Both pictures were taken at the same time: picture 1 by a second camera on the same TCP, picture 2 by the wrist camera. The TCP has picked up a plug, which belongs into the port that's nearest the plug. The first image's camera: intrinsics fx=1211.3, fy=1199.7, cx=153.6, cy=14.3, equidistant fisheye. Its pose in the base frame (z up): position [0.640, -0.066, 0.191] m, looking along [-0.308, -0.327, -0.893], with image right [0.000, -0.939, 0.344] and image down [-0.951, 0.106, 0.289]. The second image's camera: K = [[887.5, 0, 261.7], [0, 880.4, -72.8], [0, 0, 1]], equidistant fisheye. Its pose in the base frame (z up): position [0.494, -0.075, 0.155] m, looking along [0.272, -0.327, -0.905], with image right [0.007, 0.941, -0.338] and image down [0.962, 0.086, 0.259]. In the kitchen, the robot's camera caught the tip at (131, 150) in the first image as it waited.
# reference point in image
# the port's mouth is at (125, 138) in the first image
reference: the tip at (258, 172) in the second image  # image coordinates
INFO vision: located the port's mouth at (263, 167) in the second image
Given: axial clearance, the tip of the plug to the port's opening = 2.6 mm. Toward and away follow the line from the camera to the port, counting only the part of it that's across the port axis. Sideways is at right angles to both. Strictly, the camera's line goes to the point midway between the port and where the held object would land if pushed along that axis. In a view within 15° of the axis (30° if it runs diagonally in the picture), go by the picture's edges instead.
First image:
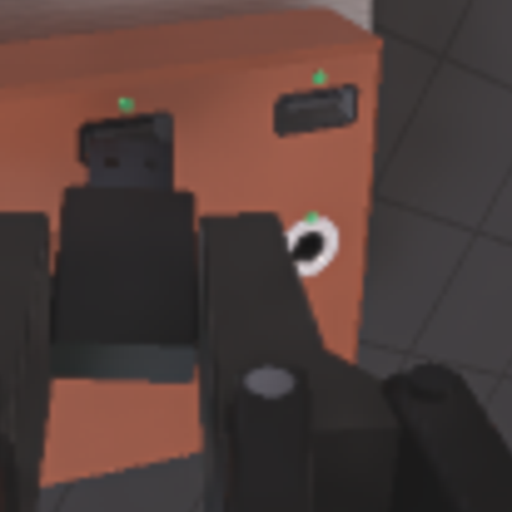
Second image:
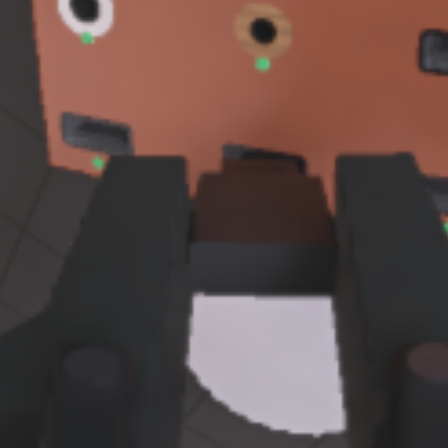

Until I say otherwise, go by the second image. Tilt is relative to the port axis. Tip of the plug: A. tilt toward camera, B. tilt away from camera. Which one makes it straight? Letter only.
A

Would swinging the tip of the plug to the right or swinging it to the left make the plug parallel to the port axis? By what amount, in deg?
10.1 deg right

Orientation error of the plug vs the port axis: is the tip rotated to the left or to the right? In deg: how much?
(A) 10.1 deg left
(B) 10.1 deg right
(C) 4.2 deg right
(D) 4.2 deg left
A
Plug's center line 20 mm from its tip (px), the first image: (127, 246)
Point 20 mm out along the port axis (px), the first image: (175, 196)
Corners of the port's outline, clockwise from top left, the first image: (83, 127), (167, 116), (167, 148), (83, 161)
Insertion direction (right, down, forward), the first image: [-0.34, -0.29, 0.89]
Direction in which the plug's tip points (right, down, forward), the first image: [0.01, -0.54, 0.84]
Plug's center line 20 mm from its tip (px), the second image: (260, 213)
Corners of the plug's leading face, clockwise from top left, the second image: (221, 157), (297, 159), (296, 186), (220, 184)
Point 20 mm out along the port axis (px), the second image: (216, 235)
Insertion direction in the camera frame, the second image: [0.34, -0.26, 0.90]
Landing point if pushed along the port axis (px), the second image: (264, 164)
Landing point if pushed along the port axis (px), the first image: (125, 143)

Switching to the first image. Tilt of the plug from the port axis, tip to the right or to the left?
Right

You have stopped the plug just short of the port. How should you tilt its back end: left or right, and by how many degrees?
Right, 25.4°
